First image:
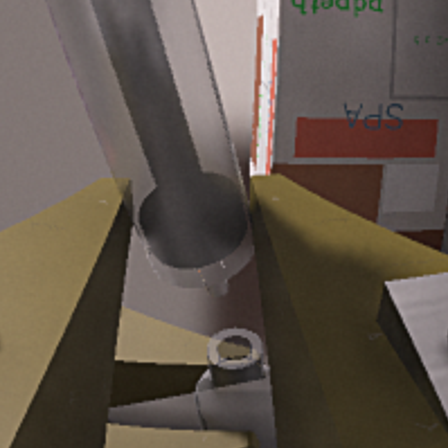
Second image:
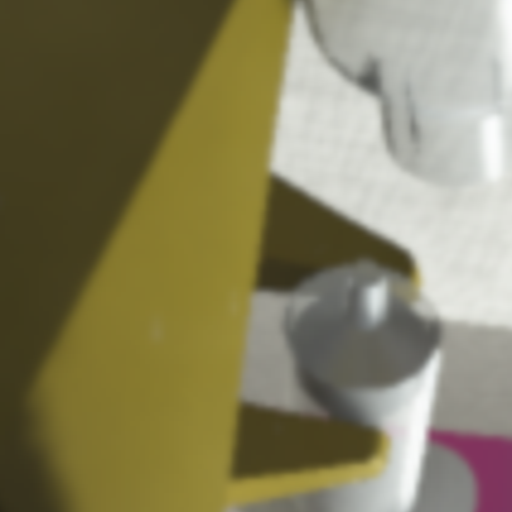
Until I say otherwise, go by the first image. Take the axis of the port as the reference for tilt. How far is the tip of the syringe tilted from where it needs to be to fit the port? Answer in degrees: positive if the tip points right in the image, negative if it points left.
+9°
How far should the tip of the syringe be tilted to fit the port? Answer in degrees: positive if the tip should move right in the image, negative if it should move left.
-9°
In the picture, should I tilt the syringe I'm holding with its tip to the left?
Yes
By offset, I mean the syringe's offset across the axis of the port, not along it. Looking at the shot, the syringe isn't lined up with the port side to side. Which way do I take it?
Right
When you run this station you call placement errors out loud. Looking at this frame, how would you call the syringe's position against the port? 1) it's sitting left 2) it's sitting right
1
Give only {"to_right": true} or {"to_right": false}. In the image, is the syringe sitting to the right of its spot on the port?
{"to_right": false}
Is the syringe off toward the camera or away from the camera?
toward the camera
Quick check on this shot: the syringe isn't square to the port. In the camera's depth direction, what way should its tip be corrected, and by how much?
Toward the camera, 6°
